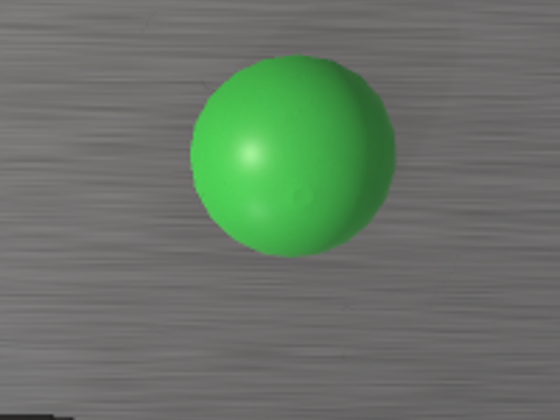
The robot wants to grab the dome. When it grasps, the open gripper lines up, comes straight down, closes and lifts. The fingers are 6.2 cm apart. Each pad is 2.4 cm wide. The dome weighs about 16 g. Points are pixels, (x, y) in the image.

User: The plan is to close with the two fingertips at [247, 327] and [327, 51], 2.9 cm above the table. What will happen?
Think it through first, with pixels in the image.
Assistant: Way in: clear.
Between the pads: nothing. They close 0.6 cm short of it.
Answer: The fingers miss it, and close on air.
